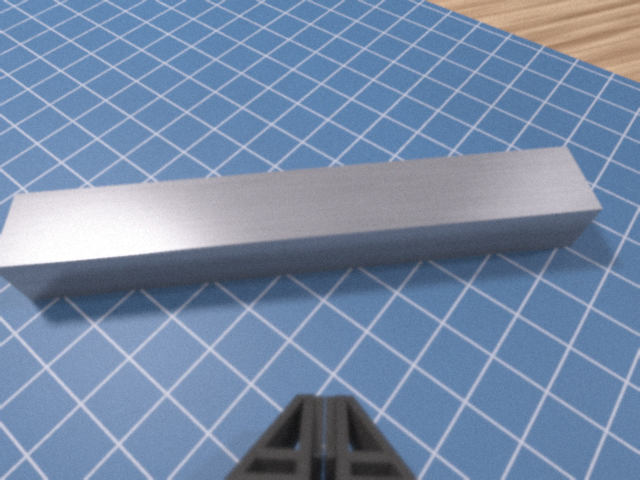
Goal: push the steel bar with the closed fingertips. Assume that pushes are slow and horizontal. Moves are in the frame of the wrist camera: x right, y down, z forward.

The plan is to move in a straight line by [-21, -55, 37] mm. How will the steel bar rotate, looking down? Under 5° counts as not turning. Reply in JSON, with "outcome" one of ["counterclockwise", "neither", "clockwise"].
{"outcome": "clockwise"}

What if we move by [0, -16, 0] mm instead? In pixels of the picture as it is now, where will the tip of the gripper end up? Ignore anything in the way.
[324, 331]

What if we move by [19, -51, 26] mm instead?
[395, 174]
